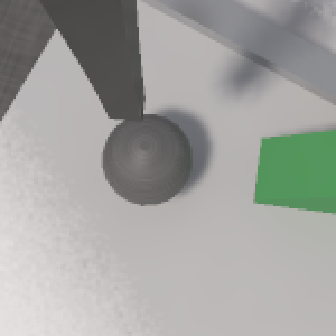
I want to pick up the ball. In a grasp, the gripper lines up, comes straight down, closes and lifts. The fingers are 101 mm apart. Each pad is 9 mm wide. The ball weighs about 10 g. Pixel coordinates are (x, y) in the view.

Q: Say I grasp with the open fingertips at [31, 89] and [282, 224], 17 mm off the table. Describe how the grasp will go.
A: It's held firmly, and lifts cleanly.
